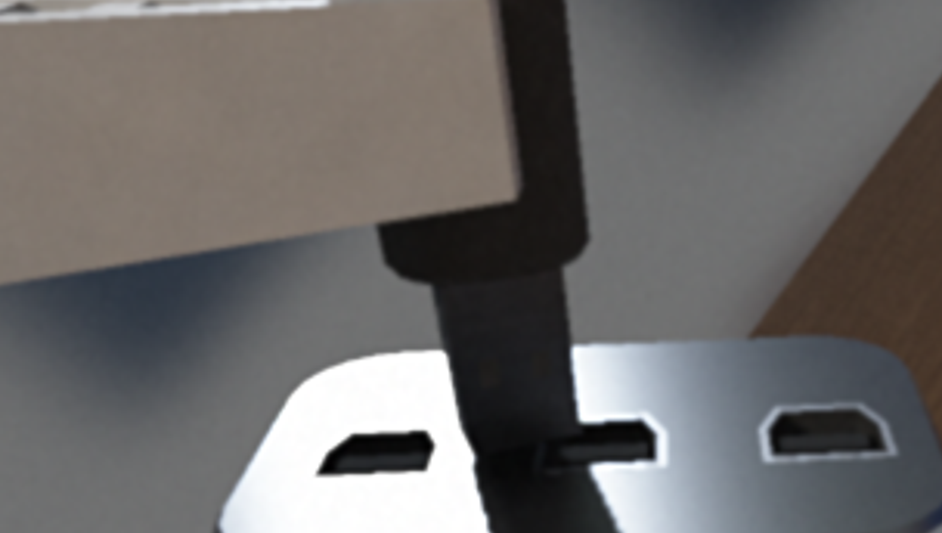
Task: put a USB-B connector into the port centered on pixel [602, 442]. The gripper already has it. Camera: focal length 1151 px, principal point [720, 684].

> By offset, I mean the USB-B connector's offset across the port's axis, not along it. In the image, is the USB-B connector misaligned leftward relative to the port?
Yes
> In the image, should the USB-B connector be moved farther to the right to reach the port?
Yes
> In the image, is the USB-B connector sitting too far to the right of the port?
No
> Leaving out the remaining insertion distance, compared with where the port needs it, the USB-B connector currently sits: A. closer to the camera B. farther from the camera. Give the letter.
B
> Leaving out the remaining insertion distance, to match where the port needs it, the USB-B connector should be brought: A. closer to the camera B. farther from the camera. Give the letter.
A
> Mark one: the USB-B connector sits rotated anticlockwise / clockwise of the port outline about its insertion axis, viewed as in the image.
anticlockwise
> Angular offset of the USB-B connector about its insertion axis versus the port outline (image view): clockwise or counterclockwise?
counterclockwise
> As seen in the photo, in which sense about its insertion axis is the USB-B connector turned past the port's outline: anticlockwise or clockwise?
anticlockwise
